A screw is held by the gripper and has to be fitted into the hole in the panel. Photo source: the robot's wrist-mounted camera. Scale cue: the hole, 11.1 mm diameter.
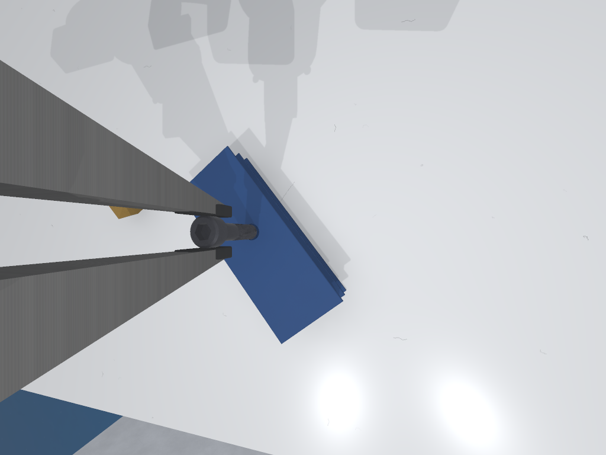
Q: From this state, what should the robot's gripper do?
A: It's lined up and straight, so push it straight in.
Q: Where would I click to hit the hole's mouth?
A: (251, 231)
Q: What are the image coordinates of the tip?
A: (250, 231)
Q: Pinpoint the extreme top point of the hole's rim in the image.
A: (251, 223)
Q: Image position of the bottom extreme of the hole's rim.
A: (251, 240)
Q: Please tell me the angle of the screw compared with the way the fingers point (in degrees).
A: 0
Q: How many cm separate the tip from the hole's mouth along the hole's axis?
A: 0.13 cm
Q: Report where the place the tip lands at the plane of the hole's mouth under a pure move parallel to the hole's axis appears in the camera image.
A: (251, 231)
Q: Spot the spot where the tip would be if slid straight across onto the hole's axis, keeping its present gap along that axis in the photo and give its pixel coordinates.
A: (250, 231)
